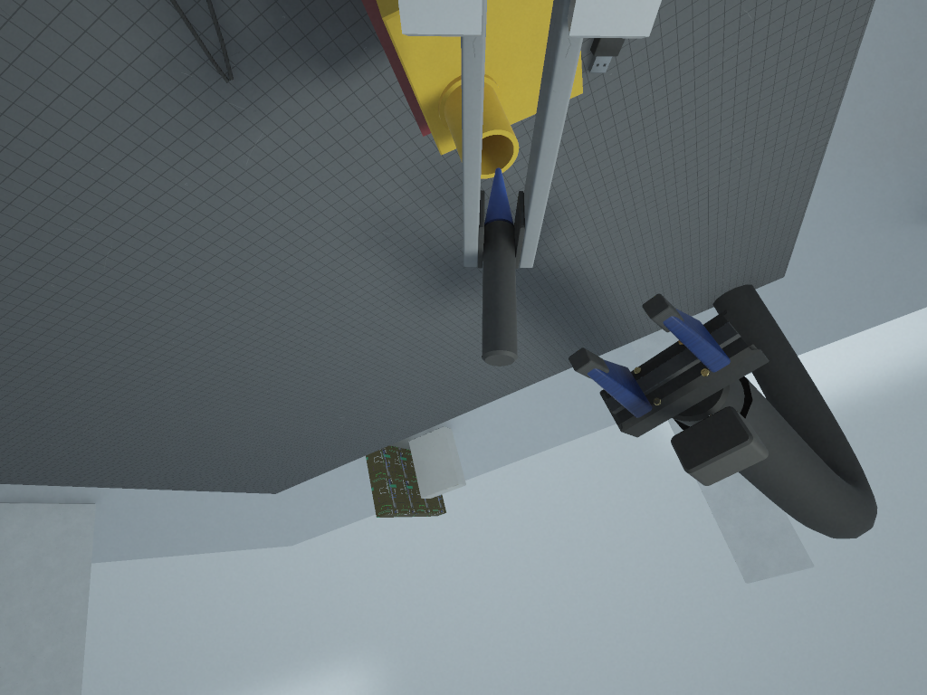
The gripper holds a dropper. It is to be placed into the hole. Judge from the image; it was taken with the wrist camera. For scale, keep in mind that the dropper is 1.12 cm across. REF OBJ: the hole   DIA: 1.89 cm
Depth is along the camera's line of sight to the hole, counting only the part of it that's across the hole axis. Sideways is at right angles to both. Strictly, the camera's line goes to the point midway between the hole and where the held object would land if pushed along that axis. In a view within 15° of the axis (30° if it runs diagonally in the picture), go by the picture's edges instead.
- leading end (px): [498, 170]
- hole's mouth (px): [490, 155]
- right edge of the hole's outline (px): [513, 144]
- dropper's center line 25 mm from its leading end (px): [498, 221]
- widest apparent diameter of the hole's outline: 49 px
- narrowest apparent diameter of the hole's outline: 36 px
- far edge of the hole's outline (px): [497, 171]
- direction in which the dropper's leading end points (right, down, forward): [0.03, -0.91, 0.42]
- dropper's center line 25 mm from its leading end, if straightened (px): [518, 218]
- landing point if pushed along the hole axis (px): [492, 156]
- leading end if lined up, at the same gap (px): [496, 169]
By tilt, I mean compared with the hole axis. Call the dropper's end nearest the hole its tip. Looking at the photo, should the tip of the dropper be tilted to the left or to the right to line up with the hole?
To the left.
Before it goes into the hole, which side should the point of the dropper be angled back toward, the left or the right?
It should be angled back toward the left.
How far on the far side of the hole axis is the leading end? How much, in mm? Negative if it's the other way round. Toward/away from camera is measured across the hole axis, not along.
0.9
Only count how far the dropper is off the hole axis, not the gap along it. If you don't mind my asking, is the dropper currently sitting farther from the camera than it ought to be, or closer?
farther
